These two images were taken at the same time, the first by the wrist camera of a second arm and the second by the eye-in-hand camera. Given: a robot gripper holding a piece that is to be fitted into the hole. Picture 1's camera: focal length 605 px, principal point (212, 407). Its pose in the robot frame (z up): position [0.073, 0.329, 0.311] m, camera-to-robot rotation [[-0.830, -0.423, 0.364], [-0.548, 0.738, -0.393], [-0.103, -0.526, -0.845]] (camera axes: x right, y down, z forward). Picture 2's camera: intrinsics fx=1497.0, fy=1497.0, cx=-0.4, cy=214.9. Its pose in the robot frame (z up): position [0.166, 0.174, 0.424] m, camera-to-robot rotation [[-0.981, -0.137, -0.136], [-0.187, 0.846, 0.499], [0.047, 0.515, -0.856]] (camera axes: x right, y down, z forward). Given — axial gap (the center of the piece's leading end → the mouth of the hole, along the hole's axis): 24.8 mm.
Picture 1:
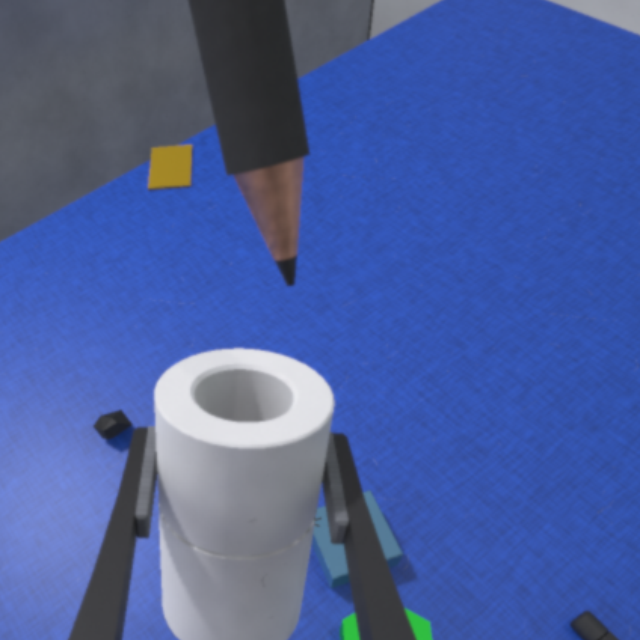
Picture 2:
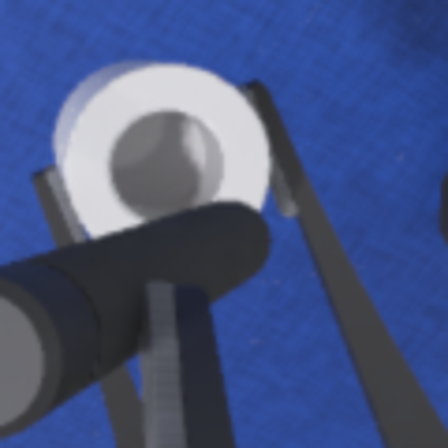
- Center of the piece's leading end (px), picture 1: (291, 285)
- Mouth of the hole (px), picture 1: (244, 391)
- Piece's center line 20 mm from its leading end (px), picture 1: (262, 136)
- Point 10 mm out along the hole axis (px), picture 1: (247, 341)
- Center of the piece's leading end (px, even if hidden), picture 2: (247, 232)
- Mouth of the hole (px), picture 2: (168, 167)
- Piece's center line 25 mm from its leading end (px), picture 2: (217, 246)
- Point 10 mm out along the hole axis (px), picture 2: (175, 172)
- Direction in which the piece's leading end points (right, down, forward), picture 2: [0.31, -0.06, 0.95]
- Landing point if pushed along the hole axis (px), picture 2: (222, 213)
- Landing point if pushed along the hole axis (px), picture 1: (276, 424)

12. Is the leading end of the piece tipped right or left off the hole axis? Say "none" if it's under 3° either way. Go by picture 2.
Right

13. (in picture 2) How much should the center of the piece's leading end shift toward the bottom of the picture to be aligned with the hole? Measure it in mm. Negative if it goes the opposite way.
-7

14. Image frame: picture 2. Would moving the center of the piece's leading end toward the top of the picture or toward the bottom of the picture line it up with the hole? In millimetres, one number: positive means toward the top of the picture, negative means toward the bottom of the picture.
7

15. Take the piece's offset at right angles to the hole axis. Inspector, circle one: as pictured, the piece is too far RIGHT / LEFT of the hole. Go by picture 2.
Right

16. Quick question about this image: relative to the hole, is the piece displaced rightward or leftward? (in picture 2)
It's displaced rightward.

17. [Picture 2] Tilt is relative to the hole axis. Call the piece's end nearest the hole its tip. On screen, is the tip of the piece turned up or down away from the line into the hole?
down

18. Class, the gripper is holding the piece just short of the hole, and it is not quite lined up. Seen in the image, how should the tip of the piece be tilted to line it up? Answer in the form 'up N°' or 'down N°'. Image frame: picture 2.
up 2.7°
